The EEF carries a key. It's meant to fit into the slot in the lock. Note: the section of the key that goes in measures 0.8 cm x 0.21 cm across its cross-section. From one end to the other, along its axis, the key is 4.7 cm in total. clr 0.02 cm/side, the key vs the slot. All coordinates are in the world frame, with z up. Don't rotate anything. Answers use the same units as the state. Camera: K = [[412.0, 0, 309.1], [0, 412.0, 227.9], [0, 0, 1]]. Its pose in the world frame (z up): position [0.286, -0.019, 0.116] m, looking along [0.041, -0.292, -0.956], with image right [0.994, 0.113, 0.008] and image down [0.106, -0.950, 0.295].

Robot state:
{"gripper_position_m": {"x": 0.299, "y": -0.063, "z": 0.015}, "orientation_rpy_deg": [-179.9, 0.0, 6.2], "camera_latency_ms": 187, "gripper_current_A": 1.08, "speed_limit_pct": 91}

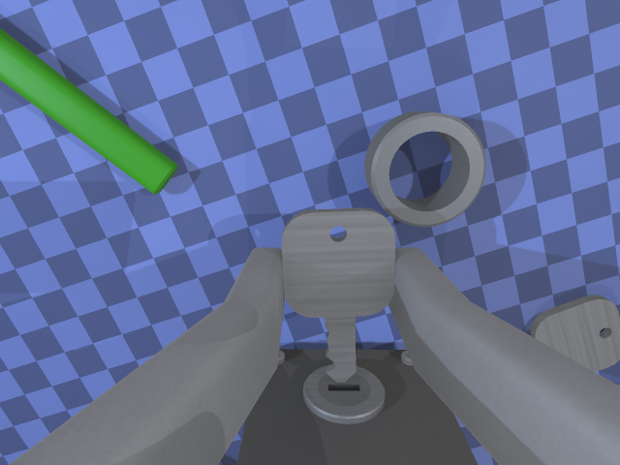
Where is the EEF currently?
{"x": 0.299, "y": -0.063, "z": 0.015}
